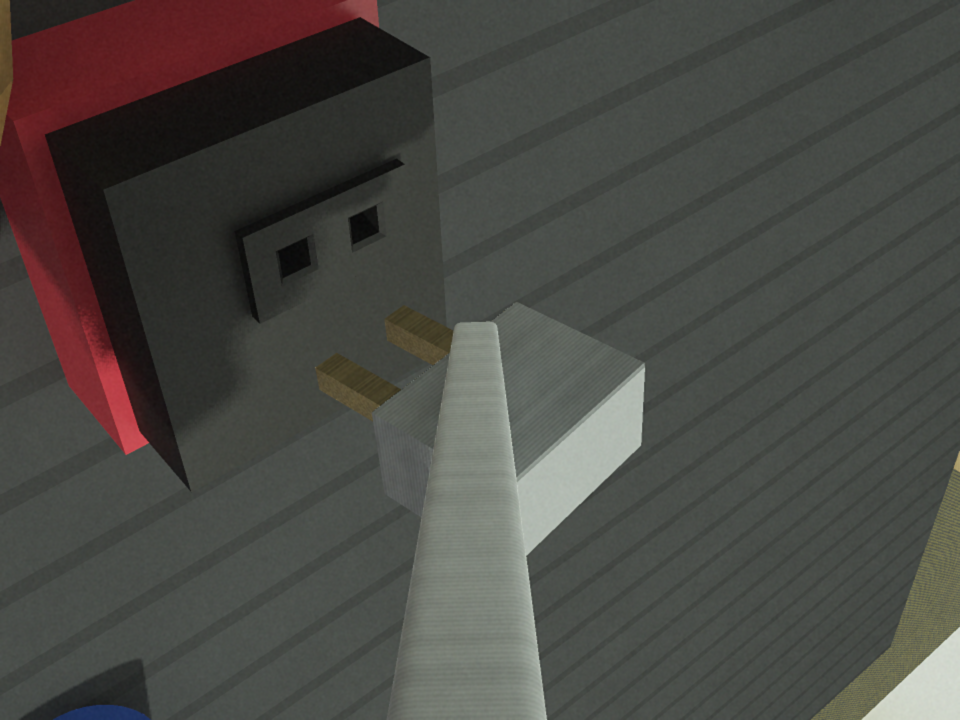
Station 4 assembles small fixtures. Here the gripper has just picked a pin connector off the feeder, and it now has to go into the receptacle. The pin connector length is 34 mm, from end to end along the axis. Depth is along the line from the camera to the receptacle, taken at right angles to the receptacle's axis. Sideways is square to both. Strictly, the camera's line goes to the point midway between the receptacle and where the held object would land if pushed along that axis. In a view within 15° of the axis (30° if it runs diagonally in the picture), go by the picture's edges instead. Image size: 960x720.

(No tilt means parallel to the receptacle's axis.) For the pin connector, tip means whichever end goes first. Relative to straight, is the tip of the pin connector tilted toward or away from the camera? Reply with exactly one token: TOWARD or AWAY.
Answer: TOWARD
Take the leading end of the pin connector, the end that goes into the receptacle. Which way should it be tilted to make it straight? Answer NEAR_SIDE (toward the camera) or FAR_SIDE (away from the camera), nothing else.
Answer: FAR_SIDE
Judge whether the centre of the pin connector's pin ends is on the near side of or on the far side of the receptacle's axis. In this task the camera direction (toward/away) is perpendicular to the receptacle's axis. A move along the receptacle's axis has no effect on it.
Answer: Near side
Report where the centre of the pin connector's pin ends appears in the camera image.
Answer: [362, 346]
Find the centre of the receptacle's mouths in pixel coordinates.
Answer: [333, 243]
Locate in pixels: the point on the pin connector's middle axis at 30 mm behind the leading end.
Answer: [548, 449]
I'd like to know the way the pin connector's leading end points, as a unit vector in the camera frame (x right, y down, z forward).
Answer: [-0.75, -0.39, 0.53]
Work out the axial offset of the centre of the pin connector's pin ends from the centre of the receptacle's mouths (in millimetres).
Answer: 22 mm
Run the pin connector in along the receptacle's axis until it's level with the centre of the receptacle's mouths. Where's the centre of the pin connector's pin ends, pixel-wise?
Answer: [269, 266]
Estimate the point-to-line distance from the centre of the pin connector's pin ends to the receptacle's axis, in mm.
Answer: 10 mm
